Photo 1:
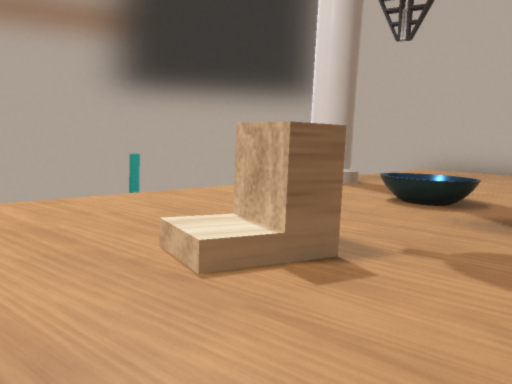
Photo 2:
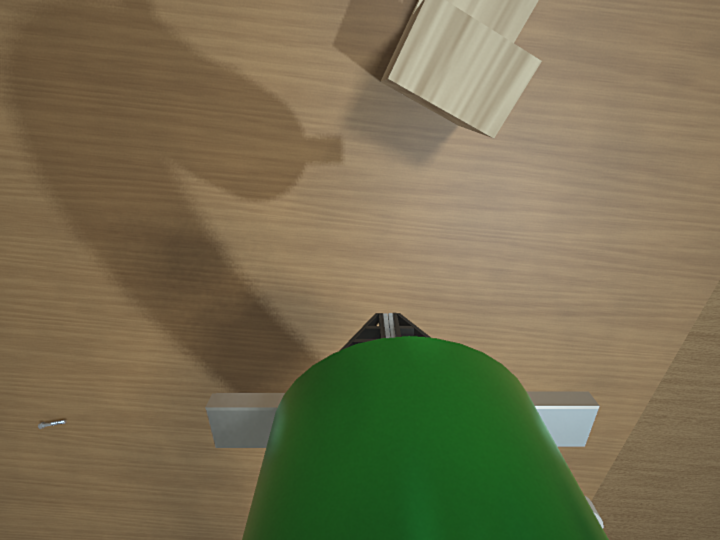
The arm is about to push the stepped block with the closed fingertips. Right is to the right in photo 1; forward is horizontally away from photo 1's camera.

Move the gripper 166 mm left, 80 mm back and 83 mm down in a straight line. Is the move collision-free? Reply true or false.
true
